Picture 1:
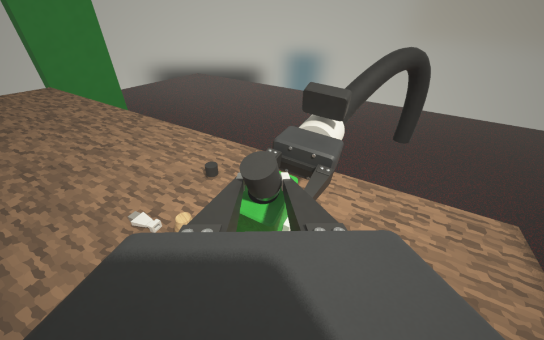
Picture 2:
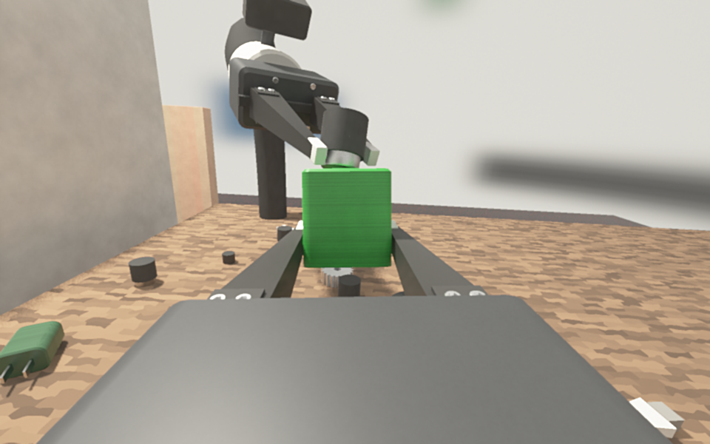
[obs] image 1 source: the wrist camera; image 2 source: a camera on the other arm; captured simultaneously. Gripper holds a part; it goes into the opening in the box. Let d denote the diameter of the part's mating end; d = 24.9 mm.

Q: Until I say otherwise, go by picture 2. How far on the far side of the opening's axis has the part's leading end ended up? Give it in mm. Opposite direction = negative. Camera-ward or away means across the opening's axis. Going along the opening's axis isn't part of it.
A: -0.5
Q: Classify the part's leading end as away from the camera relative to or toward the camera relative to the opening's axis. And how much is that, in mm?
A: 0.5 mm toward
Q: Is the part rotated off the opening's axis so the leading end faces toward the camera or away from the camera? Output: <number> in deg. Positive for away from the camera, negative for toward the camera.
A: -5
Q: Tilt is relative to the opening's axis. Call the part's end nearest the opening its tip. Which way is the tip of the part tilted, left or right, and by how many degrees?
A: Left, 8 degrees
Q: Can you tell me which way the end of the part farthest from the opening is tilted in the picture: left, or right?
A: Right
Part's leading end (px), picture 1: (266, 189)
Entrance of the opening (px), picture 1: (263, 190)
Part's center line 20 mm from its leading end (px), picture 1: (261, 175)
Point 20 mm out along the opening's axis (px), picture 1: (262, 176)
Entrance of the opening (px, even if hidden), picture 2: (344, 174)
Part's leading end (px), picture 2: (339, 169)
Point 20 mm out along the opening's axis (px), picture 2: (343, 142)
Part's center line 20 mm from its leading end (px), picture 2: (343, 138)
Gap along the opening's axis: 3.1 mm
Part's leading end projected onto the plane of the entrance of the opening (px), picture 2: (339, 174)
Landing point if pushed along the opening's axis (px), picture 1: (266, 191)
